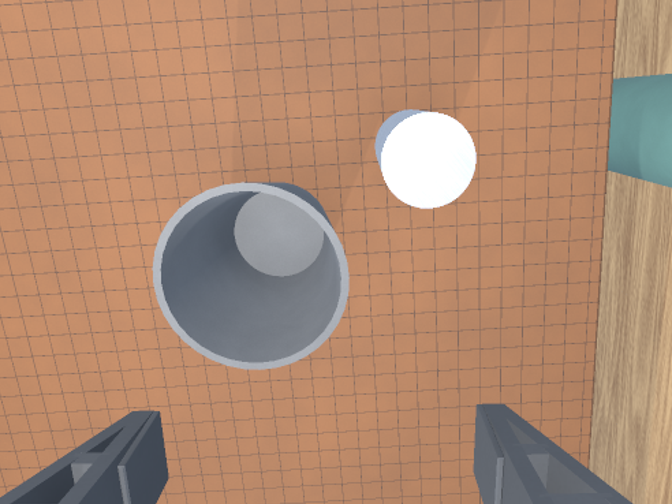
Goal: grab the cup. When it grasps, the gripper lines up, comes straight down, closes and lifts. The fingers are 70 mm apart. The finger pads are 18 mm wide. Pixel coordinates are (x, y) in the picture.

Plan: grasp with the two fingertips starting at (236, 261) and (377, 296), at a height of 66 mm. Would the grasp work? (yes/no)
yes
